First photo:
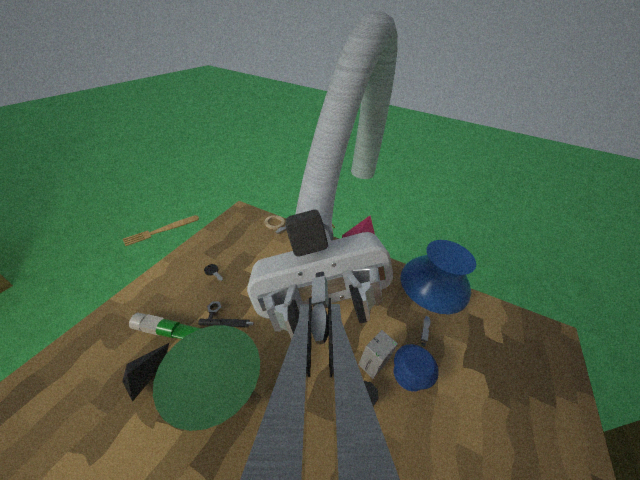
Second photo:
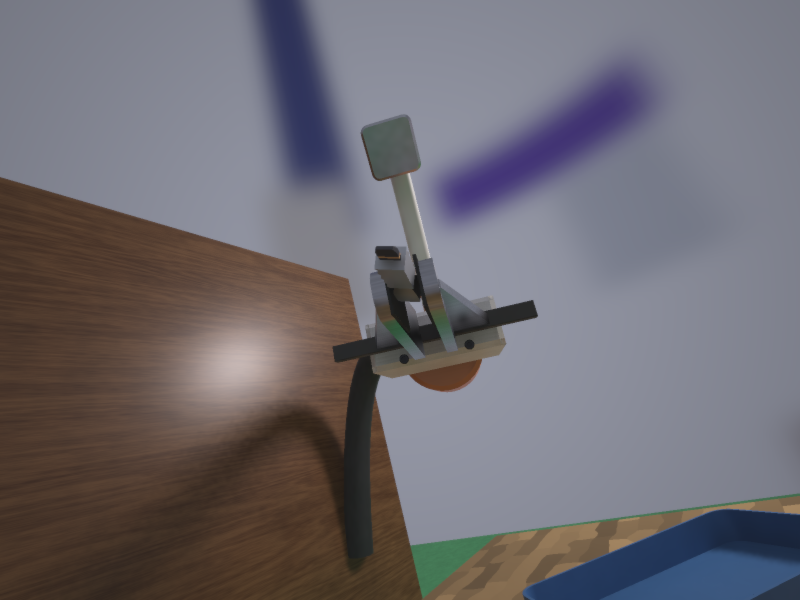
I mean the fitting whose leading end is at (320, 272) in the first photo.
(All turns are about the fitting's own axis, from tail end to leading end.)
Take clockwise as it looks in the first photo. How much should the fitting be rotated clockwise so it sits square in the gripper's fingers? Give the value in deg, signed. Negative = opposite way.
17

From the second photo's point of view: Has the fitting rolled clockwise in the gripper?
yes

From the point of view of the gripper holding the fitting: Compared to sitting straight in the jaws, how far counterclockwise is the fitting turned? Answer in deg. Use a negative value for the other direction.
17
